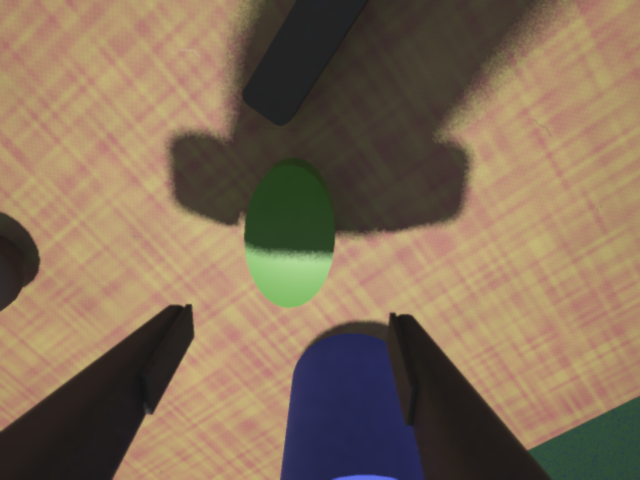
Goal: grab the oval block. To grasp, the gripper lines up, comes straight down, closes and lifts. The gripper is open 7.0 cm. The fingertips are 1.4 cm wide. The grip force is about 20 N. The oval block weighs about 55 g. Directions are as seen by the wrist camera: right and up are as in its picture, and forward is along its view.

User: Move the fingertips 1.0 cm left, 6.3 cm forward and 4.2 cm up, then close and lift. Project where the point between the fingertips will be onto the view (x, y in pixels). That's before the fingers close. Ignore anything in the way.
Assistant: (280, 216)

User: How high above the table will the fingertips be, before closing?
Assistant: 1.3 cm

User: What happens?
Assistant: It's held firmly, and lifts cleanly.
